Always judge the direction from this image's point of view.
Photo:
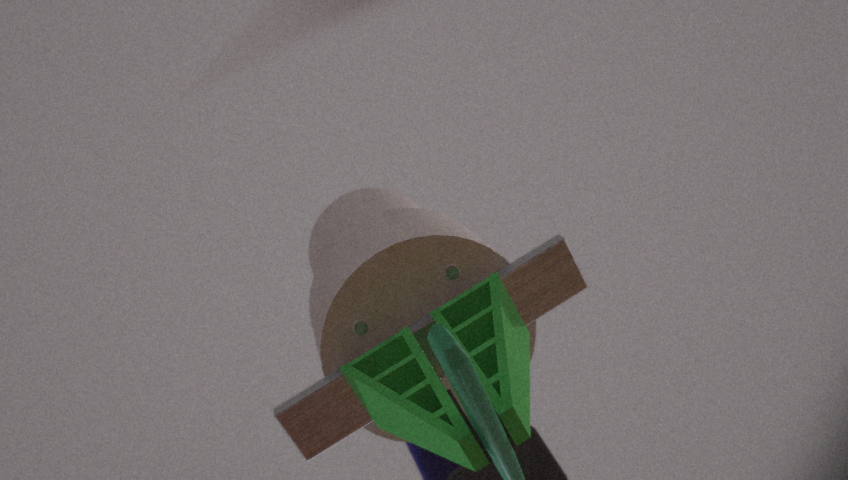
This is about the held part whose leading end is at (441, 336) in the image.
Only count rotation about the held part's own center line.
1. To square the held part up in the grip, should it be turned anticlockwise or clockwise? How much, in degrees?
clockwise, 4°

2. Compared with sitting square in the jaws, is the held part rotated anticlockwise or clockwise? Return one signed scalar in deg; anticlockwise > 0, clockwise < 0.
4
